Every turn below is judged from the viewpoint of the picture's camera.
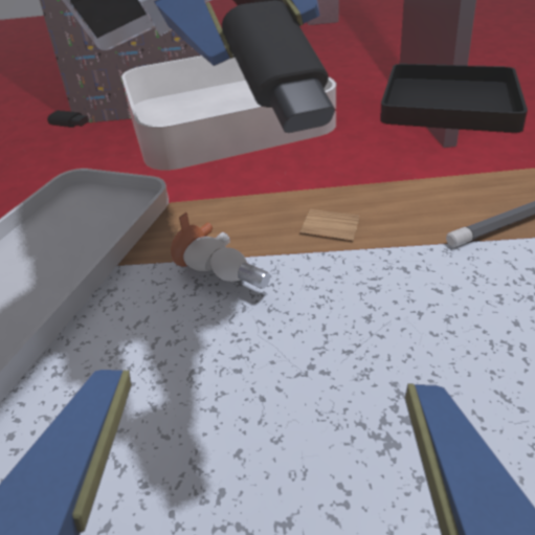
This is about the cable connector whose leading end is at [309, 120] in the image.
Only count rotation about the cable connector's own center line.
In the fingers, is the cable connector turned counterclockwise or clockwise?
Clockwise

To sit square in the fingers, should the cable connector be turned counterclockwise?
Yes
